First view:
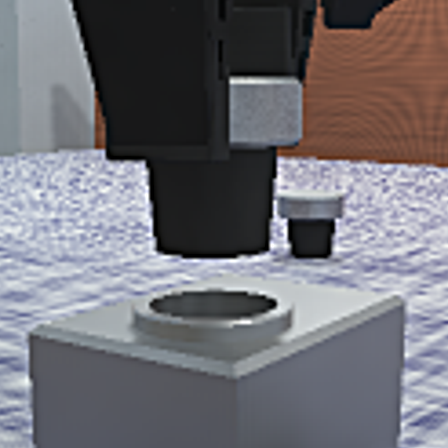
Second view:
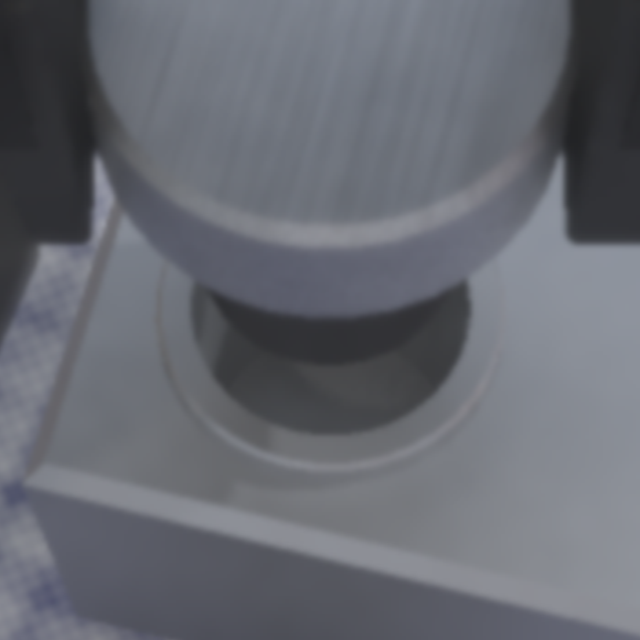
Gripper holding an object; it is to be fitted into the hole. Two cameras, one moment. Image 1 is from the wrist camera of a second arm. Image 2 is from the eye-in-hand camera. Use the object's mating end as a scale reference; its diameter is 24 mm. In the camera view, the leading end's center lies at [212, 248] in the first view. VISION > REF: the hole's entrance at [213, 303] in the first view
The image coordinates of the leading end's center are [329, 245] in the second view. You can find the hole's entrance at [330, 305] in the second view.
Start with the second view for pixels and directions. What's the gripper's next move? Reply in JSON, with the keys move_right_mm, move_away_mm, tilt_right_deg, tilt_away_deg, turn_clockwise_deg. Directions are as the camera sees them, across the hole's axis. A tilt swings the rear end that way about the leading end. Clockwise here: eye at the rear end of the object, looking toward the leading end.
{"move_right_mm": 0.1, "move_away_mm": 0.0, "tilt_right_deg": 0, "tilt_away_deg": 0, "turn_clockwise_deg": 0}
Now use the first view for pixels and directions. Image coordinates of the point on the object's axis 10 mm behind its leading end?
[212, 195]
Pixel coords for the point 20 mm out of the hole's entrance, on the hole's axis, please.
[212, 198]
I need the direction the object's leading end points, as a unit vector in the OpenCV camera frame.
[0.02, 0.99, 0.16]
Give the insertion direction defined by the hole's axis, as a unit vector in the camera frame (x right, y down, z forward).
[0.02, 0.99, 0.16]
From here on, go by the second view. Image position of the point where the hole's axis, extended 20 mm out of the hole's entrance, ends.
[330, 184]
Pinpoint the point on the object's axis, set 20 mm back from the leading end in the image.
[329, 107]
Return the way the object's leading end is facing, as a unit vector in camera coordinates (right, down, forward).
[0.00, 0.26, 0.96]
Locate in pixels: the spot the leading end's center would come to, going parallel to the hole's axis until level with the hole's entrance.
[329, 305]
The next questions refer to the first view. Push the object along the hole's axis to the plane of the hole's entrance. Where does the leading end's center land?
[212, 304]
